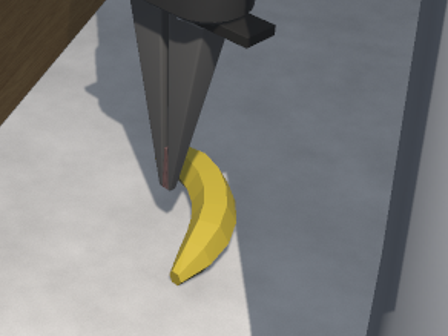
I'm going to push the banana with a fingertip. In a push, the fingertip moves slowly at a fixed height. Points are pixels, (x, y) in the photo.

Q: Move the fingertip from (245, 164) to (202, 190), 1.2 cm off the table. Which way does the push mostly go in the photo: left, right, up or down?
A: left

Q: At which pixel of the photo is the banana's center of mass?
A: (202, 203)

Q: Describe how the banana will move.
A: It slides, and turns counterclockwise by about 10° (seen from above).
